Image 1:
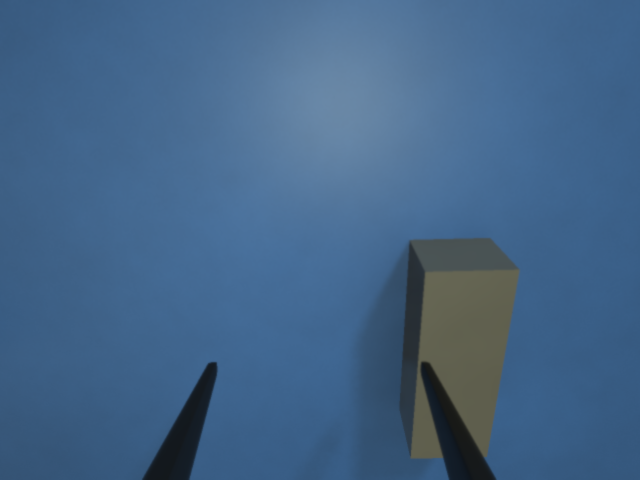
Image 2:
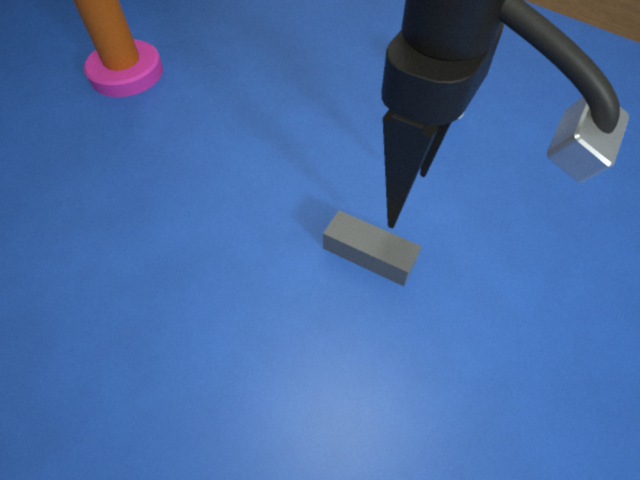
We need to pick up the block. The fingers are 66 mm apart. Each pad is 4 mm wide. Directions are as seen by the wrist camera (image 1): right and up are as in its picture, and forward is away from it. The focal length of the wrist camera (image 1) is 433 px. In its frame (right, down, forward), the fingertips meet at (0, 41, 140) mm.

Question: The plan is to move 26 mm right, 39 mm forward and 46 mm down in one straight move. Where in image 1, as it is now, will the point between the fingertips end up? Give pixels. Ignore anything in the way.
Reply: (382, 448)

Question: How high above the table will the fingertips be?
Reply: 15 mm

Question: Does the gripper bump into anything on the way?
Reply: Yes.

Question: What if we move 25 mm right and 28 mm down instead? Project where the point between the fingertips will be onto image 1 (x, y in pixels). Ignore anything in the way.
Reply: (395, 451)

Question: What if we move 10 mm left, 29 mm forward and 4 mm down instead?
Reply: (292, 353)

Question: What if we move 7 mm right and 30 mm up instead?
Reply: (341, 273)
